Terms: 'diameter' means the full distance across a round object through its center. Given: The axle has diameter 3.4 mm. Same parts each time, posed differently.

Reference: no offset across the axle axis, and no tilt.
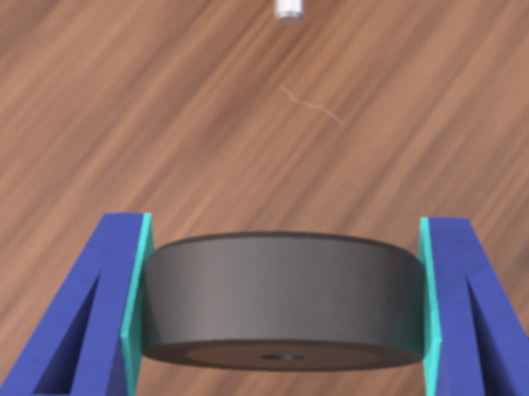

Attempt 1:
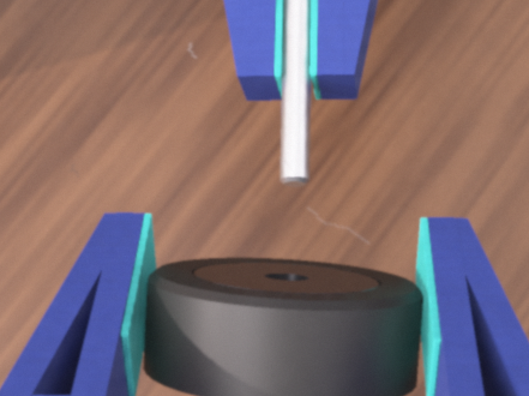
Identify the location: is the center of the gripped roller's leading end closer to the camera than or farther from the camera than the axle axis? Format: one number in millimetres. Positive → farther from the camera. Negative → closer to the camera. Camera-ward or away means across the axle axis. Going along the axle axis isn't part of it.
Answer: -7.3
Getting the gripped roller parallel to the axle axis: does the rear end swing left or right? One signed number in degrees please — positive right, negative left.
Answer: 2.5
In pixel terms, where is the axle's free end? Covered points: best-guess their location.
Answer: (294, 184)
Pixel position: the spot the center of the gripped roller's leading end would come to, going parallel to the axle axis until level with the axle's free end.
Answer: (288, 166)

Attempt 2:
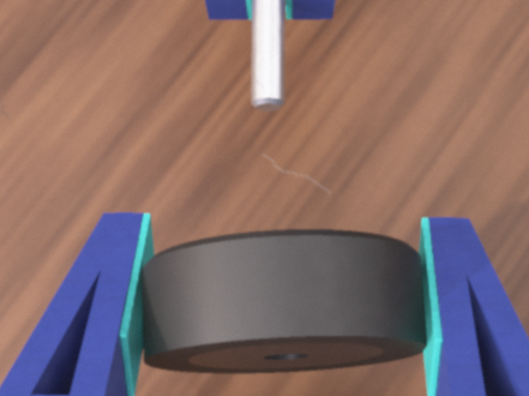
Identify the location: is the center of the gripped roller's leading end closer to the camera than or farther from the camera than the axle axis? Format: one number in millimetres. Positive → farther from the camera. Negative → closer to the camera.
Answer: 7.2
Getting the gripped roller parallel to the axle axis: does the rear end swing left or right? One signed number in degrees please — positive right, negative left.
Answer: -2.7
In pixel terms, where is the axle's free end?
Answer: (268, 107)
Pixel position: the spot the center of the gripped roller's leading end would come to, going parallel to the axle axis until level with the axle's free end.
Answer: (281, 129)
